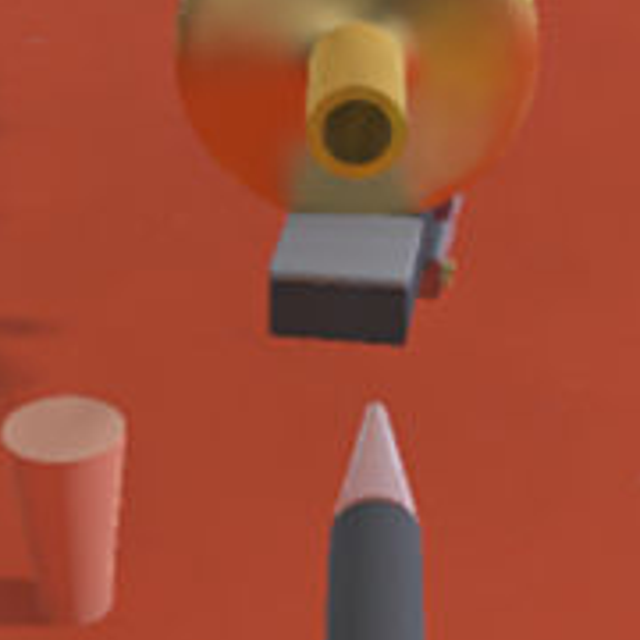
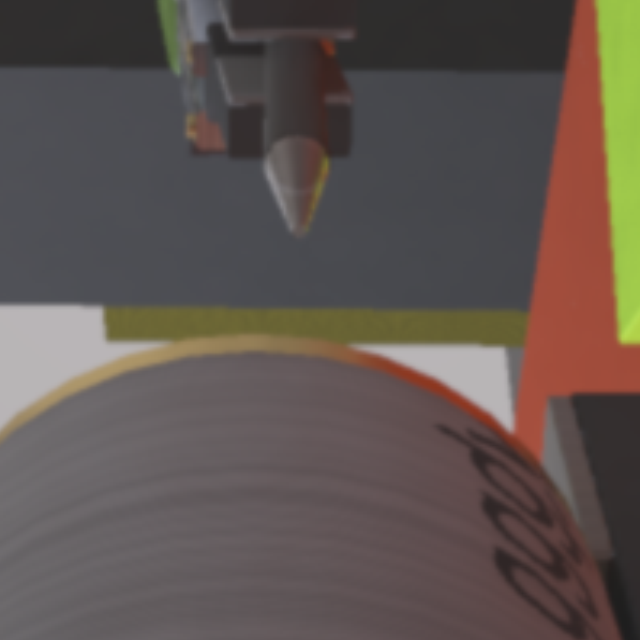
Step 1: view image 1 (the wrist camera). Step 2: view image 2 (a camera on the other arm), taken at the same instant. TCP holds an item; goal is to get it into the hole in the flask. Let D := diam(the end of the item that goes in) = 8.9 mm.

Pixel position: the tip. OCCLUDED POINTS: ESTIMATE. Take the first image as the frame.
[375, 409]
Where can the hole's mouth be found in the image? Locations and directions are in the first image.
[356, 132]
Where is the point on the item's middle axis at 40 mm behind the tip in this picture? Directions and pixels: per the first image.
[374, 632]
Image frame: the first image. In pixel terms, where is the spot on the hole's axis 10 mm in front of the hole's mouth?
[357, 162]
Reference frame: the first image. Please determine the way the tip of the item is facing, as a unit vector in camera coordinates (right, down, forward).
[0.02, -0.50, 0.87]
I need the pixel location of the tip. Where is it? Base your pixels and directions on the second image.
[299, 231]
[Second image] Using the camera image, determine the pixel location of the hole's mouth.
[254, 471]
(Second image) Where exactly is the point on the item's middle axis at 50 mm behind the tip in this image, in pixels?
[294, 105]
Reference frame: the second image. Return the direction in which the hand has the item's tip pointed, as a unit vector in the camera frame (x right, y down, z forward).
[-0.01, 0.31, -0.95]
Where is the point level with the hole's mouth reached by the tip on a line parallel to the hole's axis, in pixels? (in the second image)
[315, 490]
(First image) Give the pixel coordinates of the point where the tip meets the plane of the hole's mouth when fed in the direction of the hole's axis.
[370, 171]
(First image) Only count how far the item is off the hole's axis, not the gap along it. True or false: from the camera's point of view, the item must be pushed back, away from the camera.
False
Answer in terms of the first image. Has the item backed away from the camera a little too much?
Yes
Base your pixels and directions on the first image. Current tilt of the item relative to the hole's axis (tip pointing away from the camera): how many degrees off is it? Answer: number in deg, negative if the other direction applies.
-1
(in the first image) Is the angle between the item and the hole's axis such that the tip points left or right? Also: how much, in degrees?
right, 1°
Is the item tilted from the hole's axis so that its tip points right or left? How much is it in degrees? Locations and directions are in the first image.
right, 1°
